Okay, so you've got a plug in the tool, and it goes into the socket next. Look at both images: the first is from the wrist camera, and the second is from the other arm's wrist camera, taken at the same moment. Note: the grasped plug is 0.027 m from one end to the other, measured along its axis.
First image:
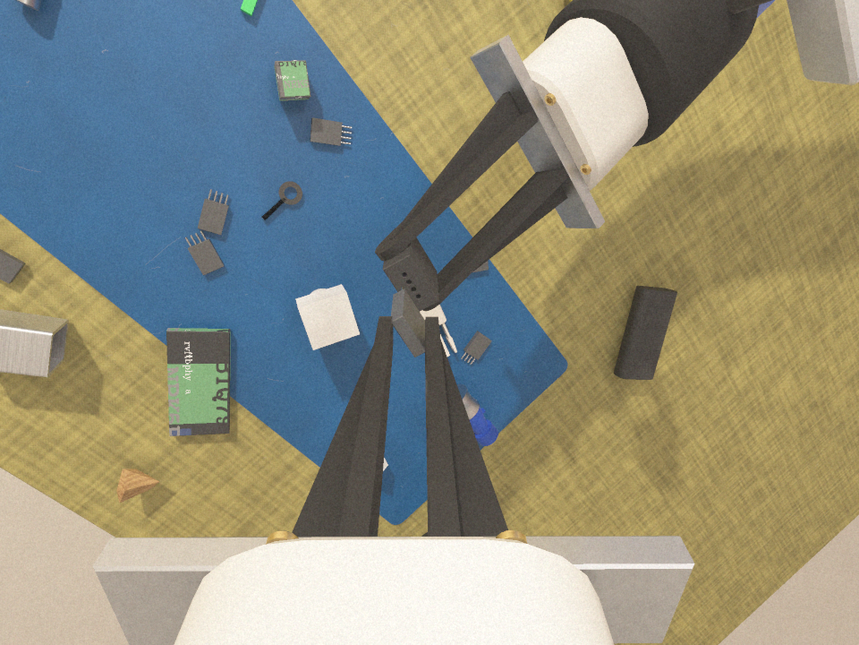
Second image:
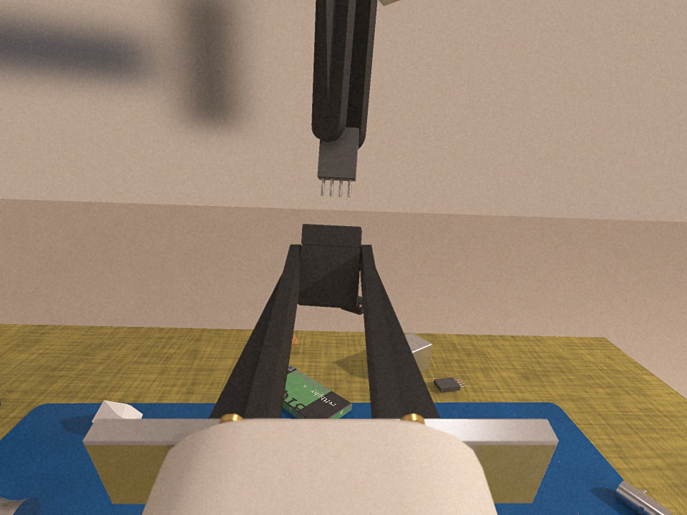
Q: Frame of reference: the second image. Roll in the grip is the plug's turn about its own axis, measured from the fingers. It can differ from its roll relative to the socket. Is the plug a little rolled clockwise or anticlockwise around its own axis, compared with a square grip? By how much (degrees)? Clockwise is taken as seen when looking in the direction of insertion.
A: anticlockwise, 30 degrees
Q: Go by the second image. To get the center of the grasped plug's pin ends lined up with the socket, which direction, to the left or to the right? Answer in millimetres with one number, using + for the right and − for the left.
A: 0
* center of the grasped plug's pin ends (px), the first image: [410, 299]
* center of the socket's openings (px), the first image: [411, 286]
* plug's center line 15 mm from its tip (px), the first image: [409, 319]
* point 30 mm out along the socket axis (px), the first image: [410, 323]
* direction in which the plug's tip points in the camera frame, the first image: [-0.01, -0.47, 0.88]
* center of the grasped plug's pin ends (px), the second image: [335, 196]
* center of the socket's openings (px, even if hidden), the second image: [333, 226]
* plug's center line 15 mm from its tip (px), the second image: [338, 158]
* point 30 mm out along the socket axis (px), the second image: [337, 151]
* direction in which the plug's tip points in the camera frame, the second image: [-0.07, 1.00, -0.04]
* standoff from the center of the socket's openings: 12 mm
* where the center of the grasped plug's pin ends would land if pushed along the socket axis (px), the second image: [333, 227]
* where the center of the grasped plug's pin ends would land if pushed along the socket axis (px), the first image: [410, 285]
